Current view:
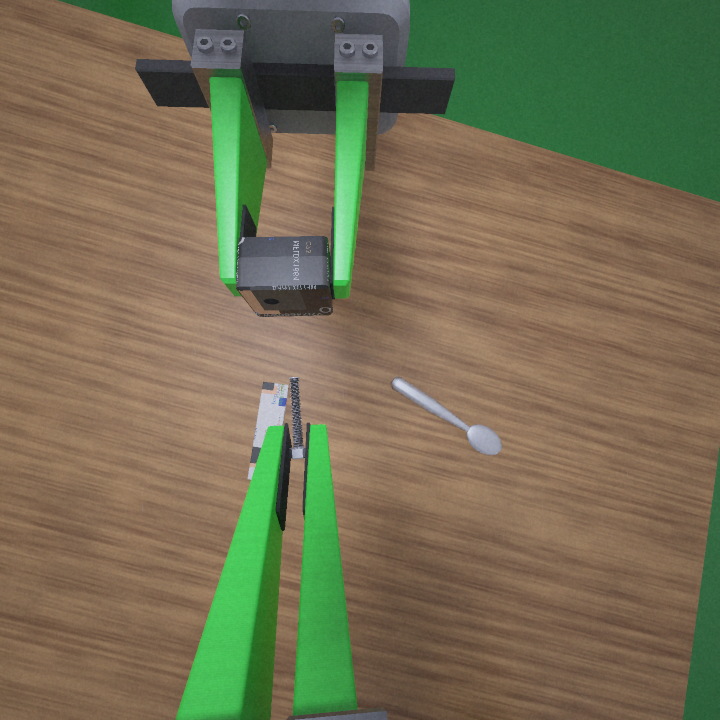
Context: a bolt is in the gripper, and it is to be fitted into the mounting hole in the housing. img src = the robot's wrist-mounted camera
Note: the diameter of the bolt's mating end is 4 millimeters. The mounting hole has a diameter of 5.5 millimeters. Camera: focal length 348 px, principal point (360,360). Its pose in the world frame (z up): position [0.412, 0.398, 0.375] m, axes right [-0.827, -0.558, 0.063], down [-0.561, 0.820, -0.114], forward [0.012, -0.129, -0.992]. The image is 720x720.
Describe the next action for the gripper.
Swing the bolt's tail end 4° left and 7° toward the camera, pivoting on its leading end. Shift the bolt 0.008 m left and 0.006 m toward the camera. Then slide it straight in.

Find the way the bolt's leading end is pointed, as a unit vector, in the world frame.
[0.62, -0.78, 0.02]

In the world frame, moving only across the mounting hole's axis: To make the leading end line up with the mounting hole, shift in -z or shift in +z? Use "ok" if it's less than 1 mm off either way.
+z

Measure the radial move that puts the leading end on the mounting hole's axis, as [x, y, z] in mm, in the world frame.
[6.4, 3.7, 6.9]

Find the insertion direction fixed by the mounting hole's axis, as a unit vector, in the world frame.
[0.58, -0.81, -0.10]

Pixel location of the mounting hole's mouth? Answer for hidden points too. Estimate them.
(271,301)

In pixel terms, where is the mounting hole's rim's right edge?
(279,301)

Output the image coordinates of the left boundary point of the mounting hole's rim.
(263,301)

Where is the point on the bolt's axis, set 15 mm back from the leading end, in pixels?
(296,419)

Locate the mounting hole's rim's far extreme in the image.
(271,304)

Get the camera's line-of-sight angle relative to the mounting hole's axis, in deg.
68

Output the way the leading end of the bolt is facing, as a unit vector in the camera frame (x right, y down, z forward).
[-0.08, -0.99, 0.09]

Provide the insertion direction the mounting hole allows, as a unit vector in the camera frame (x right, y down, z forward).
[-0.03, -0.98, 0.21]

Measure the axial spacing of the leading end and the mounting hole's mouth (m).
0.026

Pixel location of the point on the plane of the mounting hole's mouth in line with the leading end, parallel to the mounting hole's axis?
(294,308)

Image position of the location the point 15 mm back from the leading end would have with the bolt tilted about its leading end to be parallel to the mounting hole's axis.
(293,419)
